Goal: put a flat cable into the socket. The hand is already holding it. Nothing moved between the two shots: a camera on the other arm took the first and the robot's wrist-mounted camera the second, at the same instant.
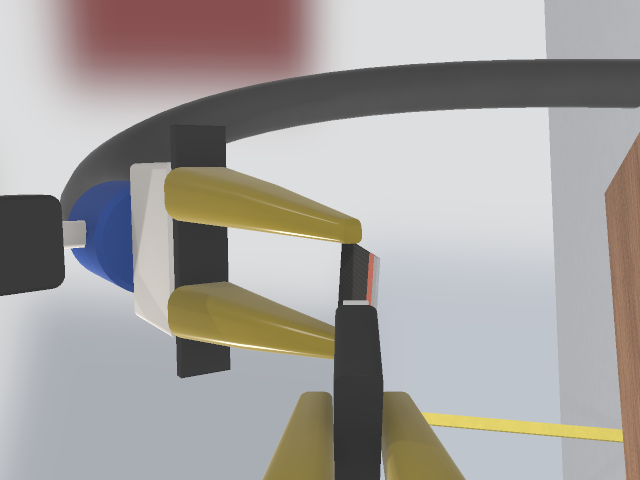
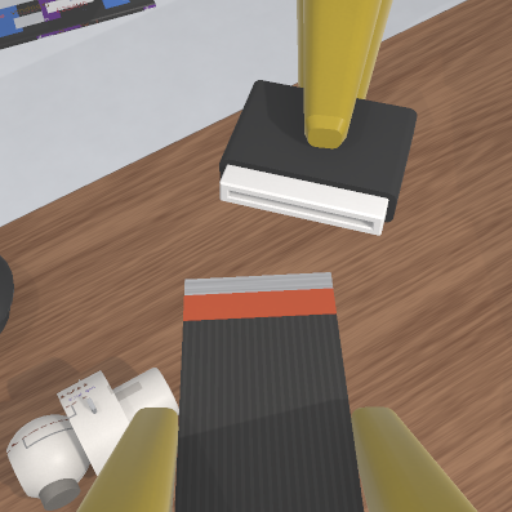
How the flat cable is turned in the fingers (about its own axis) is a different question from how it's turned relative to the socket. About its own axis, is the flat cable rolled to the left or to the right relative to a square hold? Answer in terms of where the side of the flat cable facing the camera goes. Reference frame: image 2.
left
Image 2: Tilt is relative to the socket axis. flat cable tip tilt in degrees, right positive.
-16
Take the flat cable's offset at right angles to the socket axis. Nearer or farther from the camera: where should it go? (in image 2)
nearer
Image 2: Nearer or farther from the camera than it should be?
farther
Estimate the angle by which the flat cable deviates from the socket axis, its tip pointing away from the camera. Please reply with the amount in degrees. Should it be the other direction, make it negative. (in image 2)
12
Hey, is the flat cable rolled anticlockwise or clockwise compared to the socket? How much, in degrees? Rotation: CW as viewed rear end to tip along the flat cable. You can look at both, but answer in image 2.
anticlockwise, 4°
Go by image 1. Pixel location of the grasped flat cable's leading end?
(375, 315)
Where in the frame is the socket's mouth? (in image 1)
(354, 363)
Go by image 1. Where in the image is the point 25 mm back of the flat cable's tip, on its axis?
(356, 295)
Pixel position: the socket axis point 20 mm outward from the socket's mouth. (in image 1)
(353, 316)
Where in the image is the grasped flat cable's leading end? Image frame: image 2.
(257, 277)
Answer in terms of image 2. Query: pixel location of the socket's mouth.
(298, 209)
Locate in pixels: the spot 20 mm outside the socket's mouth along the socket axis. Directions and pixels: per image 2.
(270, 293)
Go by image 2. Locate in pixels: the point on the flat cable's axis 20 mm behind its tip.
(261, 363)
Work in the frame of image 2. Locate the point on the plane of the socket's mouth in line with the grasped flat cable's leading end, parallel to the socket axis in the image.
(277, 221)
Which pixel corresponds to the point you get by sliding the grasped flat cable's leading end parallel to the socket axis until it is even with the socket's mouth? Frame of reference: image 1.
(377, 347)
